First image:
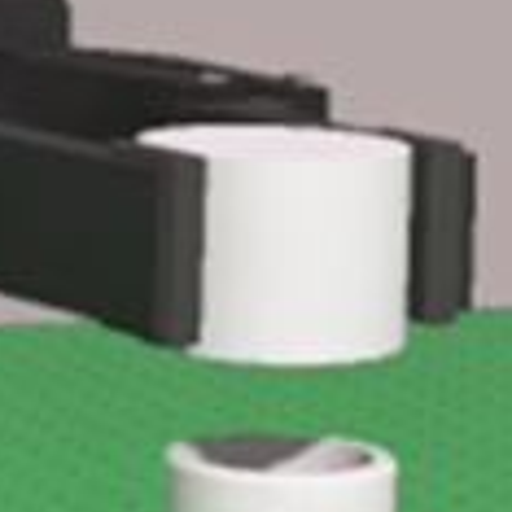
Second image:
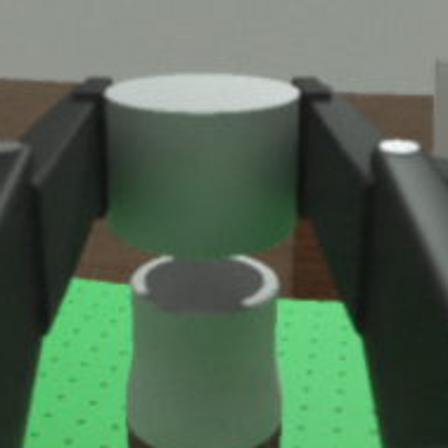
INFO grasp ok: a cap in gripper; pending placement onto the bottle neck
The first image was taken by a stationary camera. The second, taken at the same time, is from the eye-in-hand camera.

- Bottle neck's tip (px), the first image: (279, 454)
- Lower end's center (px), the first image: (267, 340)
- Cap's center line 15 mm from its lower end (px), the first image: (271, 226)
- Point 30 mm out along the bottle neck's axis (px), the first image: (287, 224)
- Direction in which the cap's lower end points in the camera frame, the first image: [-0.03, 1.00, 0.01]
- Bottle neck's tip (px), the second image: (204, 279)
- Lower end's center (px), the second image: (202, 222)
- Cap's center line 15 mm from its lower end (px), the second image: (202, 147)
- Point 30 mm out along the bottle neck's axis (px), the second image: (204, 137)
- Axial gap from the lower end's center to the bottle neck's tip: 14 mm
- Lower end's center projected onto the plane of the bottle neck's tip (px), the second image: (202, 288)
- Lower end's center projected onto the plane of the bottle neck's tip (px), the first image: (263, 448)
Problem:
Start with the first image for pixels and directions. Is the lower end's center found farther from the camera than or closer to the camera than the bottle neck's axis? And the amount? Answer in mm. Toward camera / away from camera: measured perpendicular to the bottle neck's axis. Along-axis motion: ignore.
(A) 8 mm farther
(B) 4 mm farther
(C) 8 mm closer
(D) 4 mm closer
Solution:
B
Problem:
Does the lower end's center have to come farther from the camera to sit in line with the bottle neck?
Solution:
No
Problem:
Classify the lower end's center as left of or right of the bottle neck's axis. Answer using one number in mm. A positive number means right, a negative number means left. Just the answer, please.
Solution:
-2
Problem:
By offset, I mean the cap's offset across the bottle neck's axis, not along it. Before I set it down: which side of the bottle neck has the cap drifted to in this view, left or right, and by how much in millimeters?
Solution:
Left, 2 millimeters
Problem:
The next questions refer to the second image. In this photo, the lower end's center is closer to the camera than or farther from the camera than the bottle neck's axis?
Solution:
Closer
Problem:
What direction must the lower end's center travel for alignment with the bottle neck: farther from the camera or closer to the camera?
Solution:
Farther
